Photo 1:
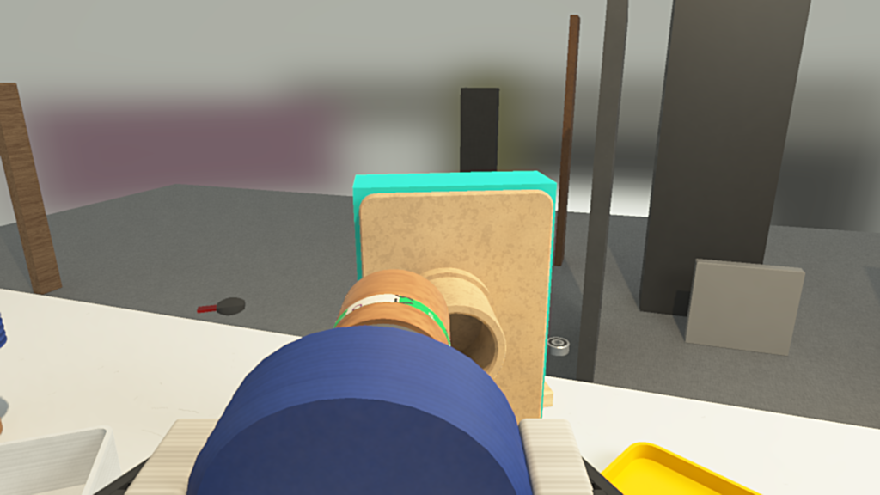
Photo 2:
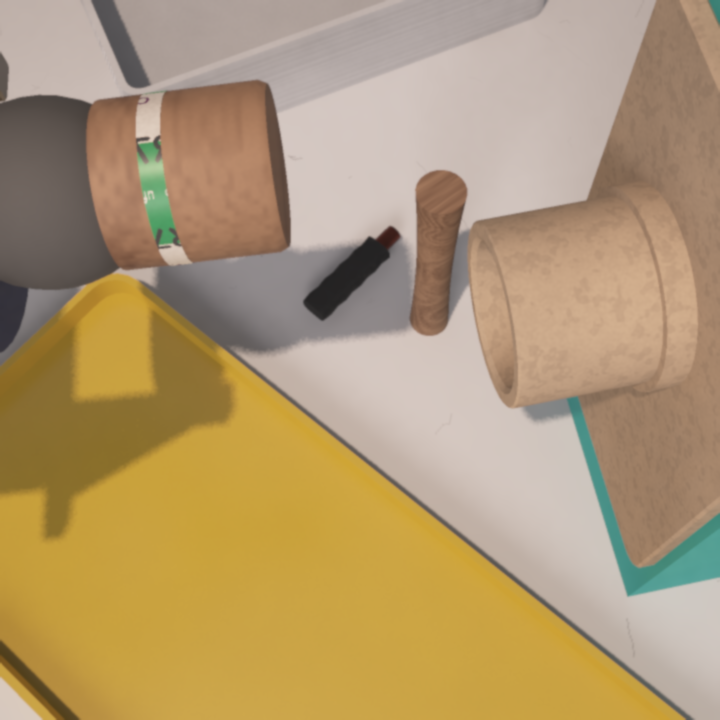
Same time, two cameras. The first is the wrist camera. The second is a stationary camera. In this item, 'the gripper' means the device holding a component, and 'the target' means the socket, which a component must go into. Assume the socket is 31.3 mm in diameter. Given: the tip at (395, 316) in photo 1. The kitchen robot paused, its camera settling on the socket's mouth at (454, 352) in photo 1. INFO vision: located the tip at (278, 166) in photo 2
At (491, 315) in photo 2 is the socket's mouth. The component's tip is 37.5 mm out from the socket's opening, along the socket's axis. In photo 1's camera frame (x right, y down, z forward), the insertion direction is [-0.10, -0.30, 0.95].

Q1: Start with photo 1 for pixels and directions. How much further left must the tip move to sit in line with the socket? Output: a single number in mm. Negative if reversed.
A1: -16.9

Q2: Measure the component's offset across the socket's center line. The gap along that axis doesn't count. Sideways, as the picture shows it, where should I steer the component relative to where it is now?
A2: Further right

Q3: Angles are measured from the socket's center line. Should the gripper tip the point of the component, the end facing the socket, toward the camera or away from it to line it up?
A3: Away from it

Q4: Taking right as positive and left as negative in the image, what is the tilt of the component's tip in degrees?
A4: 6°

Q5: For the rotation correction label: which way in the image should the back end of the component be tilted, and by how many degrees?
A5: Right, 6°

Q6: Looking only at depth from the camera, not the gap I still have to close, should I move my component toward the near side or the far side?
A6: Toward the far side.

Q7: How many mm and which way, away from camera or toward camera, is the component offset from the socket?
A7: 36.2 mm toward the camera.
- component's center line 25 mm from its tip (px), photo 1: (387, 364)
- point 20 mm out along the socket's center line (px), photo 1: (462, 380)
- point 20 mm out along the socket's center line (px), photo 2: (396, 333)
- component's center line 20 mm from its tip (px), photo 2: (170, 179)
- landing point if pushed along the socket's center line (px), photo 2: (478, 130)
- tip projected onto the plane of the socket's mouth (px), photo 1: (392, 272)
